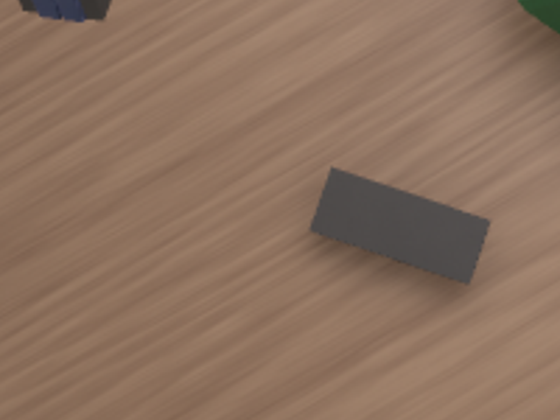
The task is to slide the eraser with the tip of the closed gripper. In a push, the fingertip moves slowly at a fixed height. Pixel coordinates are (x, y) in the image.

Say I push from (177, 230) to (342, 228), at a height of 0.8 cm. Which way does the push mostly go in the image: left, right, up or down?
right

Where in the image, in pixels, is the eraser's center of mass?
(401, 226)

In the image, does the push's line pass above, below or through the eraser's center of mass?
Through it

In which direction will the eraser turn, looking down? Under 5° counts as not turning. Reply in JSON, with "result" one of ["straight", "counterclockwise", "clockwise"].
{"result": "straight"}
